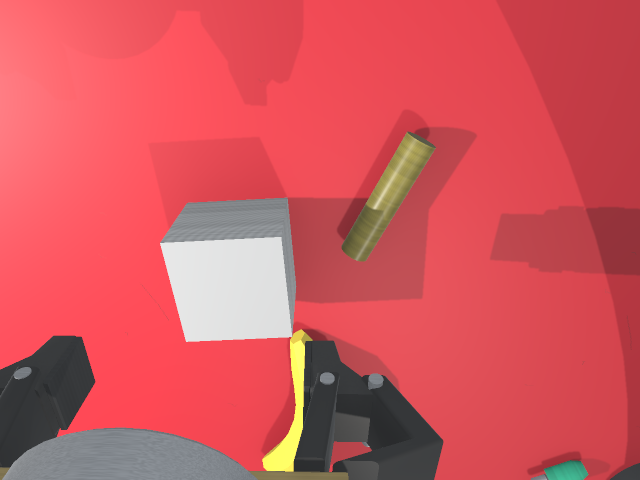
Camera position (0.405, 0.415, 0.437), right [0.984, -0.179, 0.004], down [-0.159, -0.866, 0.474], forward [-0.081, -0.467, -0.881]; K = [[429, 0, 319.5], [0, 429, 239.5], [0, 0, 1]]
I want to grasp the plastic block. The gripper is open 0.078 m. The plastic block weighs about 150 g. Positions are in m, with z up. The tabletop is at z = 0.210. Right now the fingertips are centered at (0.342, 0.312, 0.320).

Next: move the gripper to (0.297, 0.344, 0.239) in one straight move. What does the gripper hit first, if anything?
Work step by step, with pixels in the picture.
Path of the gripper's tip: (197, 361) to (131, 209)
Height above the table: 0.110 m to 0.029 m
After 0.076 m, a finger hits the plastic block at (226, 239).
Answer: The plastic block

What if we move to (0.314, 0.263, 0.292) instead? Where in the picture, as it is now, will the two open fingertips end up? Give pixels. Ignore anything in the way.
(106, 398) and (269, 400)

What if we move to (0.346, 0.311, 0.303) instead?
(119, 326) and (316, 330)
